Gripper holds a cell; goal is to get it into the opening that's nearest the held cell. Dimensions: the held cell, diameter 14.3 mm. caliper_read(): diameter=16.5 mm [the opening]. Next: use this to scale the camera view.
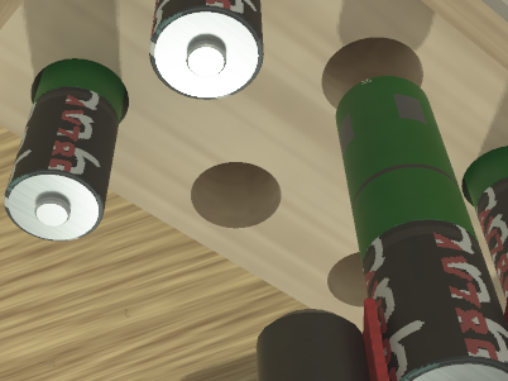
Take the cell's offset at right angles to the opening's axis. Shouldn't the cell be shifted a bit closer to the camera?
No
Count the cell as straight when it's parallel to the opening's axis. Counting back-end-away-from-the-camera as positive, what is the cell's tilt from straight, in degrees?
-2 degrees
